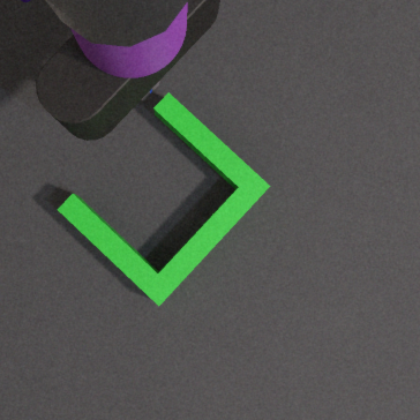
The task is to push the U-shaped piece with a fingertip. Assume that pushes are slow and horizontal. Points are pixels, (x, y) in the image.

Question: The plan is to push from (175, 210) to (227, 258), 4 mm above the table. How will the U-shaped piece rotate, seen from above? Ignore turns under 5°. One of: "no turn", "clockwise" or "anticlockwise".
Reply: no turn
